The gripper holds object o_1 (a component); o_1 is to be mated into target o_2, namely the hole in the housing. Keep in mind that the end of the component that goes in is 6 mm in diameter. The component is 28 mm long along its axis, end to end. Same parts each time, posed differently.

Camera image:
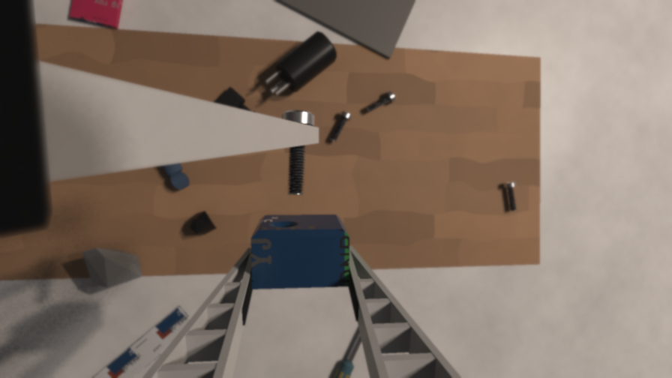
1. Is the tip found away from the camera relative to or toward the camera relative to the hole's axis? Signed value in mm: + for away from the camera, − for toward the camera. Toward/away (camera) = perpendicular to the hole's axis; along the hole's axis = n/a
-1.5
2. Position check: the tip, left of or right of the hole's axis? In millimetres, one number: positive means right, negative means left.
4.0
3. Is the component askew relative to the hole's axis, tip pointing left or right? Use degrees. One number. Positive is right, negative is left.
-3
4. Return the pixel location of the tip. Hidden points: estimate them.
(295, 194)
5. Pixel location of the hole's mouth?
(284, 224)
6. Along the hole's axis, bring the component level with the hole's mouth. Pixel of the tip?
(295, 224)
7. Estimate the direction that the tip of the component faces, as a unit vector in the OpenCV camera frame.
[-0.04, 1.00, -0.05]

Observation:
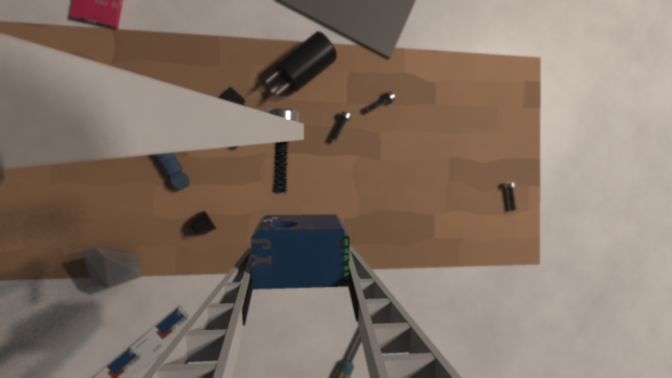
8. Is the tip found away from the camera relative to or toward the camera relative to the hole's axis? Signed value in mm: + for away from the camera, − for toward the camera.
-0.6
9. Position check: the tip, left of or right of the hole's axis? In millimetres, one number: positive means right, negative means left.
-1.3
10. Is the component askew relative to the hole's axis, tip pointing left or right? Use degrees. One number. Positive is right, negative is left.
-2
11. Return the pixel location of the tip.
(279, 193)
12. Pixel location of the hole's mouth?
(284, 224)
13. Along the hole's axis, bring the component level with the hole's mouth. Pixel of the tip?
(280, 224)
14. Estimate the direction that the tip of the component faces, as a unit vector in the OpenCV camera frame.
[-0.04, 1.00, 0.08]

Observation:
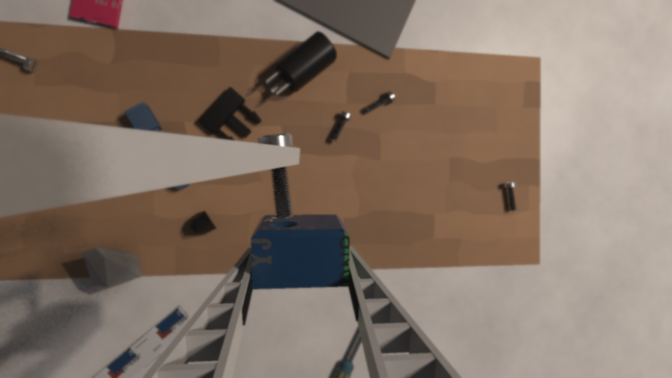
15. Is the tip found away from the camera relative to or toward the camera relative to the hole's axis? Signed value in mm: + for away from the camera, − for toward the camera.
-2.7
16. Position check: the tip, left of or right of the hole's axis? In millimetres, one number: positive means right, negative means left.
0.2
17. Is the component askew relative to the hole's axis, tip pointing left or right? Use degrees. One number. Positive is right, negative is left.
6
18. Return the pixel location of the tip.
(284, 217)
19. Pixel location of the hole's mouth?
(284, 224)
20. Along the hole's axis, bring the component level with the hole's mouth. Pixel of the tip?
(284, 225)
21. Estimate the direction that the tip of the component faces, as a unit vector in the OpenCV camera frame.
[0.10, 0.99, 0.13]

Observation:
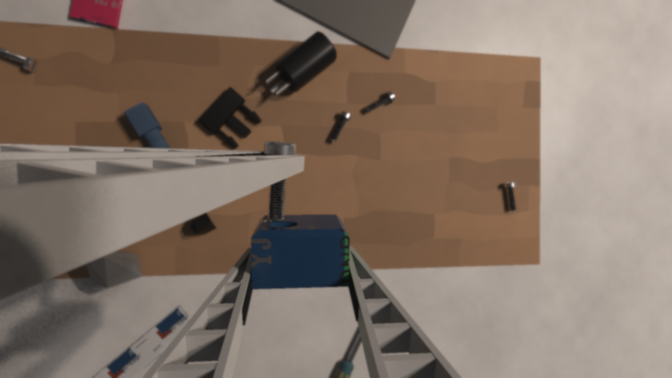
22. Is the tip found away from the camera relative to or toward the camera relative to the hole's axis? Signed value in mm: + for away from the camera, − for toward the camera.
7.6
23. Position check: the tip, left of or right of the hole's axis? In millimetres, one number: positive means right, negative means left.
-2.9
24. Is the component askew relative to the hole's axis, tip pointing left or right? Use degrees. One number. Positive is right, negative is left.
-4
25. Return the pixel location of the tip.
(275, 218)
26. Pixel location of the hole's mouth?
(284, 224)
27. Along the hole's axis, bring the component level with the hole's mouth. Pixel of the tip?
(275, 219)
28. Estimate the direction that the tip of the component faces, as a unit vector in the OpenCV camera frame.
[-0.08, 0.98, 0.16]

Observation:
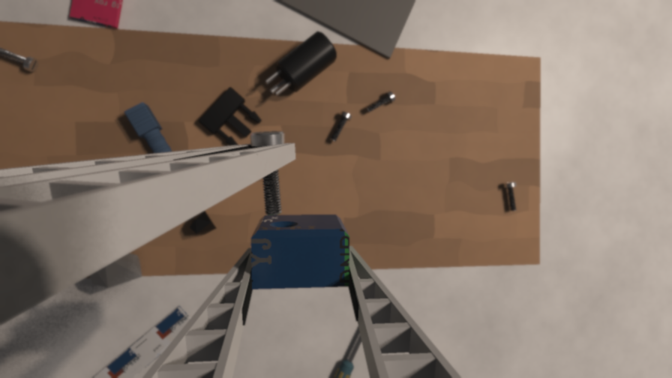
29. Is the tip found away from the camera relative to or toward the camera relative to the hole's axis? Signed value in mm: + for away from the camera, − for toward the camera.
0.8
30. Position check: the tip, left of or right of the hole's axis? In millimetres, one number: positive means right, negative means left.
-3.6
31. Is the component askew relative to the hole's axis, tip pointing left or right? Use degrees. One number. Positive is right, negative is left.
3
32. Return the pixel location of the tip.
(273, 213)
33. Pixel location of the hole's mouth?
(284, 224)
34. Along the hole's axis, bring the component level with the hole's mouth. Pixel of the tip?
(273, 223)
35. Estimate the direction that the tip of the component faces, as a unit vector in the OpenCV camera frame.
[0.04, 0.98, 0.21]

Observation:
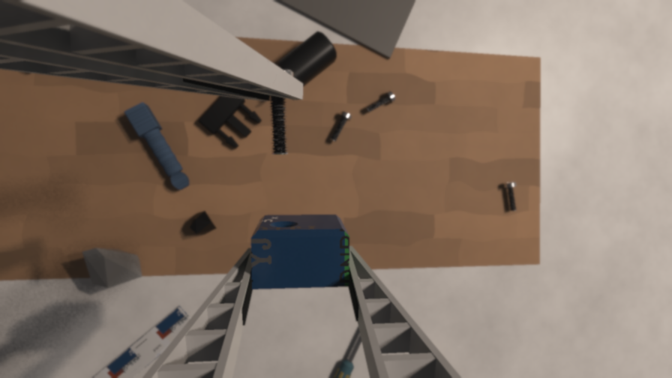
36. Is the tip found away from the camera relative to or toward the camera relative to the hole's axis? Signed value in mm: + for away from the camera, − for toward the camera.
3.2
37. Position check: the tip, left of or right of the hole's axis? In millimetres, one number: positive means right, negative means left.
-1.2
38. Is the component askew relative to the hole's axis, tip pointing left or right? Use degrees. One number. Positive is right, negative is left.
2
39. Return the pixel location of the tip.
(279, 154)
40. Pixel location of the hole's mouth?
(284, 224)
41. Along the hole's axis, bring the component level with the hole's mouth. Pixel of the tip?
(280, 222)
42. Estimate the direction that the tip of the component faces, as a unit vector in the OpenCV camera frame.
[0.02, 0.99, 0.15]

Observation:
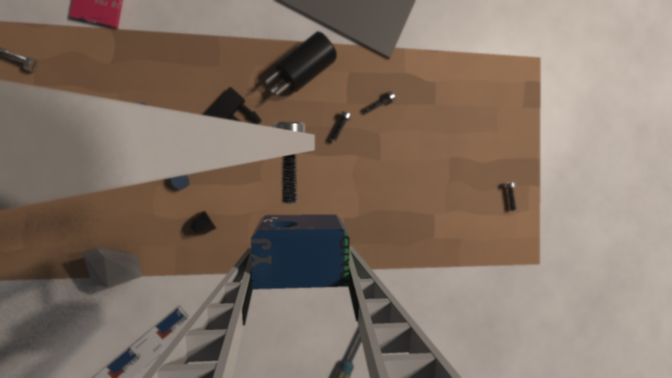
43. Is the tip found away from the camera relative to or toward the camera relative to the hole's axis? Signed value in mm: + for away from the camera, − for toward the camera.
3.2
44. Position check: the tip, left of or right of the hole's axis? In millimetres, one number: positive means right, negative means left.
2.0
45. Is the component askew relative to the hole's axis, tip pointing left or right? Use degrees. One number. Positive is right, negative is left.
0
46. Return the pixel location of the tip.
(289, 202)
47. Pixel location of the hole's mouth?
(284, 224)
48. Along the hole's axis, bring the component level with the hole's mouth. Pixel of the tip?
(289, 222)
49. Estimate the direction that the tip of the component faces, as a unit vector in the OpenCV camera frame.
[-0.01, 0.99, 0.12]

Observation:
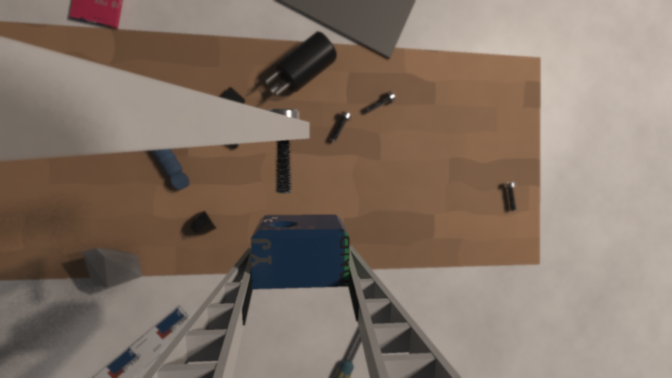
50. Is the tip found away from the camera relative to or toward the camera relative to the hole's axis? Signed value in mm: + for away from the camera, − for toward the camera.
0.0
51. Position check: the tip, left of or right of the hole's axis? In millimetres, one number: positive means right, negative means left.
0.0
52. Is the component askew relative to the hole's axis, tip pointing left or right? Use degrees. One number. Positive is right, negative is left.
0
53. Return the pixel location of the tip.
(283, 192)
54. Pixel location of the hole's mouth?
(284, 224)
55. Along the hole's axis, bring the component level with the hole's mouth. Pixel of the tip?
(284, 224)
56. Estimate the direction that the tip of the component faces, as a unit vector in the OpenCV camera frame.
[-0.01, 0.99, 0.12]
